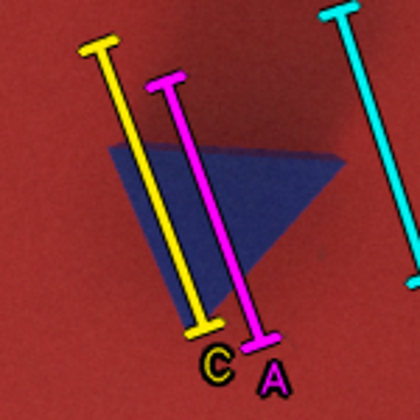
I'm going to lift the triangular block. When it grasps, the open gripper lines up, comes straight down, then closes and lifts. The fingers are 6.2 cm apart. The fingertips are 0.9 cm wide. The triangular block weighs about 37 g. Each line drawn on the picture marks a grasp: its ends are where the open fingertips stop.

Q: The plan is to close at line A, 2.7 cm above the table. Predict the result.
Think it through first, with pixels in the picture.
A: Open fingertips: (165, 81) and (261, 342)
Way in: clear.
The fingers overlap it by 1.4 cm from their tips.
Width at the pads: 3.2 cm
Once gripped, the pads press on it about 25° from head-on.
Weight: about 37 g
Center of mass: (216, 208), 0.1 cm horizontally from the middle of where it's gripped
The pads can hold that.
Answer: It's held firmly, and lifts cleanly.
